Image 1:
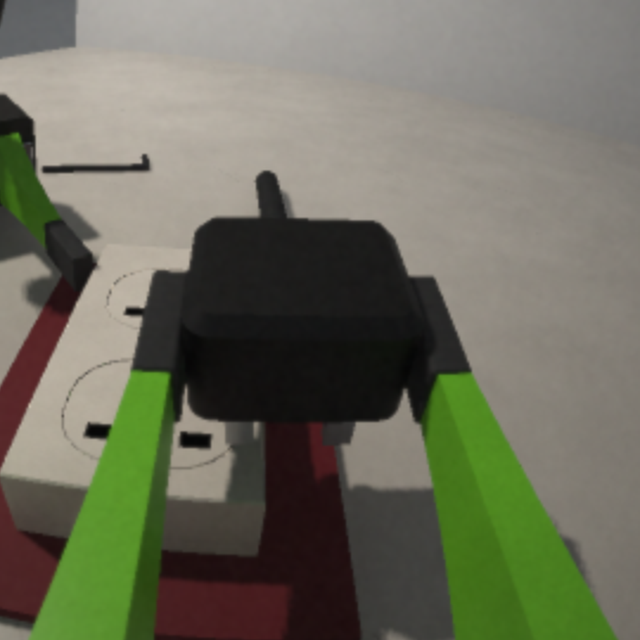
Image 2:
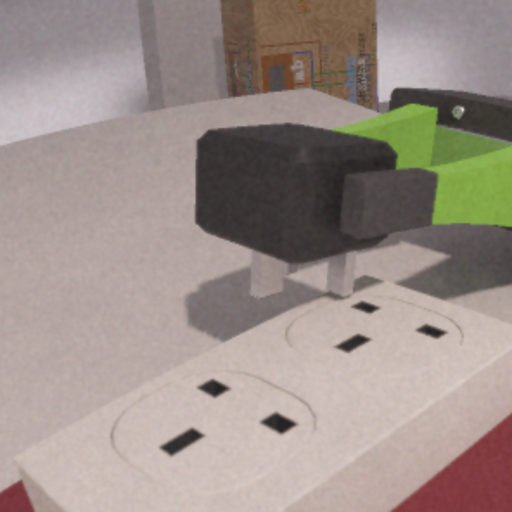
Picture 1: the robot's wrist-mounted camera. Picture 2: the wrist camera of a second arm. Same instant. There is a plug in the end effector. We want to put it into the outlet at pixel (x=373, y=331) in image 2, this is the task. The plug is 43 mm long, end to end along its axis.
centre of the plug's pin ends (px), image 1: [285, 407]
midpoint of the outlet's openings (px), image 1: [152, 408]
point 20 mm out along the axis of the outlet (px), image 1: [151, 343]
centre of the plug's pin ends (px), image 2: [286, 288]
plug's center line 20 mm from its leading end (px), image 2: [290, 219]
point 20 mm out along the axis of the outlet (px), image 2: [371, 258]
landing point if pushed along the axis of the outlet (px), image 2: [287, 299]
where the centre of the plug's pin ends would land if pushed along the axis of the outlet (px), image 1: [284, 417]
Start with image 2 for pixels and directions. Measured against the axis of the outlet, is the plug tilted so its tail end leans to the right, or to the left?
right
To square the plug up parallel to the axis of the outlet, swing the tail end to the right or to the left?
left
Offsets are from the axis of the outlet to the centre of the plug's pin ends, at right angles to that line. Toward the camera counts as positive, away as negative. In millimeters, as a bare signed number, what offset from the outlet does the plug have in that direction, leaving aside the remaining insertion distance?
-23
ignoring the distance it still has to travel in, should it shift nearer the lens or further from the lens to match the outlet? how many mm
nearer the lens, 23 mm
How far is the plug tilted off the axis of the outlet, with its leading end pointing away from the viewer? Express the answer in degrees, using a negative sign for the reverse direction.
-3.5
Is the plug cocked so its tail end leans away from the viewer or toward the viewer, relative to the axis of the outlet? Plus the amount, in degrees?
3.5° away
